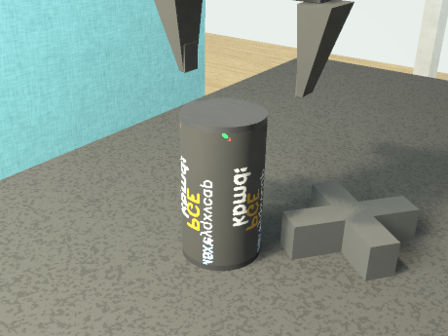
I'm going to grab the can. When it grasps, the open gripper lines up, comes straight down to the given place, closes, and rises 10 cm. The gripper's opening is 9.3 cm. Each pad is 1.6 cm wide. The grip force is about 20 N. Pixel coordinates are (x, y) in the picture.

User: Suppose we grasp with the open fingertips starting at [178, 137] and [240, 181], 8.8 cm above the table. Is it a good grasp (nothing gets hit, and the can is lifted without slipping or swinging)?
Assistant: Yes
